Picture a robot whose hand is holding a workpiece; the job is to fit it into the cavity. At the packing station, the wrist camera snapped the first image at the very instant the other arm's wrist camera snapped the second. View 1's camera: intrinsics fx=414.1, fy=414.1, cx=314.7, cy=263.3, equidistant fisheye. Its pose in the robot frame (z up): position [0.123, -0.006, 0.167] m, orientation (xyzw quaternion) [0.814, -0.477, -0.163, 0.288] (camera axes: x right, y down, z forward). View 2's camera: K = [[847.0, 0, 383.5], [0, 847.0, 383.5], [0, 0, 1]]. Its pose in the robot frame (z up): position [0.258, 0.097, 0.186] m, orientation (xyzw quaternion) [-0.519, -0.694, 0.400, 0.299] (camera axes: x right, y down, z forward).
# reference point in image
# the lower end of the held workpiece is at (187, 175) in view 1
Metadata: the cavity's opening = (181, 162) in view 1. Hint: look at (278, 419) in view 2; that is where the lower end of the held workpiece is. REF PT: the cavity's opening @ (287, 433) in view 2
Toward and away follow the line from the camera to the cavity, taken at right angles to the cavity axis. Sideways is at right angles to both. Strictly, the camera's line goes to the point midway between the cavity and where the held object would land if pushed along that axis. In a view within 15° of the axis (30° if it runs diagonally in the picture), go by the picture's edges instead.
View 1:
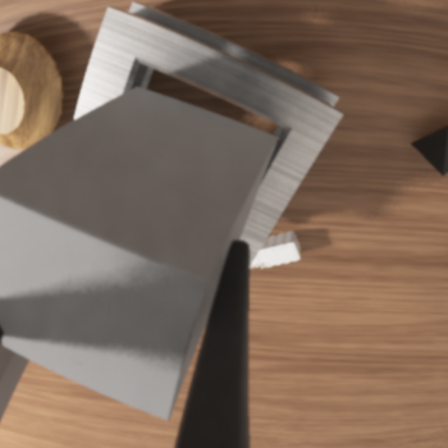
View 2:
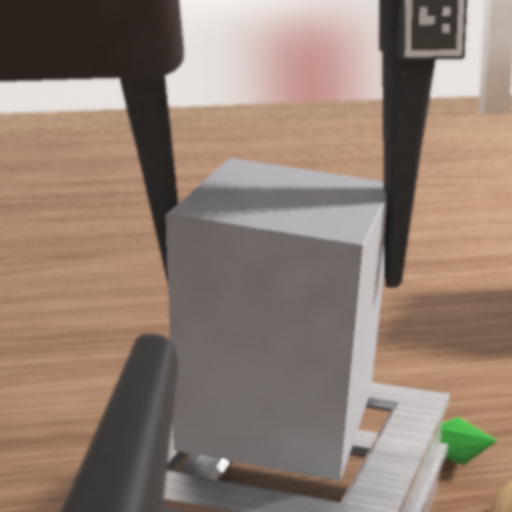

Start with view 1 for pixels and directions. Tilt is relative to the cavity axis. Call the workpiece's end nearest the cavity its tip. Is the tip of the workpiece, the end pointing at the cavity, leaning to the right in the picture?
Yes

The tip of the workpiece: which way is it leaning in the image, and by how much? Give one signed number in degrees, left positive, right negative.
-6°

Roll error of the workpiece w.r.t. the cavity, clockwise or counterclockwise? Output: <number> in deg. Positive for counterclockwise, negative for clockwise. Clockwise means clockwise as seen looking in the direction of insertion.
+7

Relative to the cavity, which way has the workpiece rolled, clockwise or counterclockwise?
counterclockwise

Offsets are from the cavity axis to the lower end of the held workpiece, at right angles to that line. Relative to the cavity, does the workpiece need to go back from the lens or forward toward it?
Forward toward the lens, 1.9 mm.

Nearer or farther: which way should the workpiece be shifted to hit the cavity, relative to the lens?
Nearer

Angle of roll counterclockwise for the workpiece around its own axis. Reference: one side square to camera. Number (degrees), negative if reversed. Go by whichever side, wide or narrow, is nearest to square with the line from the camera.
+23

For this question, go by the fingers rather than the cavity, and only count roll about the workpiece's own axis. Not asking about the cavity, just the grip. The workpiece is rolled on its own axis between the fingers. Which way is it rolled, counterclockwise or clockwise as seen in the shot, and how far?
Clockwise, 23°

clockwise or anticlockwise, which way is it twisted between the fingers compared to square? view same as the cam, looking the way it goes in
clockwise

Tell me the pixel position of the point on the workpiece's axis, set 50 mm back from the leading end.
(121, 257)

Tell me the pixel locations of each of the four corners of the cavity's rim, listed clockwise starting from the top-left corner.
(138, 64), (284, 130), (222, 245), (99, 192)

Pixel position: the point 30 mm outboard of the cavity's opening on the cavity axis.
(155, 205)

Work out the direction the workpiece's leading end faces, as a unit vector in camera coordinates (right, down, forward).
[0.09, -0.58, 0.81]

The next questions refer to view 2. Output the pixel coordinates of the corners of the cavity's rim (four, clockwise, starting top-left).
(245, 381), (392, 403), (340, 498), (170, 467)

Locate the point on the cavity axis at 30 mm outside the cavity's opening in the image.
(282, 349)

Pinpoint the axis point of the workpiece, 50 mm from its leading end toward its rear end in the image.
(285, 276)

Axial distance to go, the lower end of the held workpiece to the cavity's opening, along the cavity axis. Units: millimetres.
3.1 mm

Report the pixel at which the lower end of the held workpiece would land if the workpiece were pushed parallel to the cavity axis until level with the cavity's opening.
(279, 427)

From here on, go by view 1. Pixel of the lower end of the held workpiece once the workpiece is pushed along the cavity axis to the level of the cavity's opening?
(189, 171)
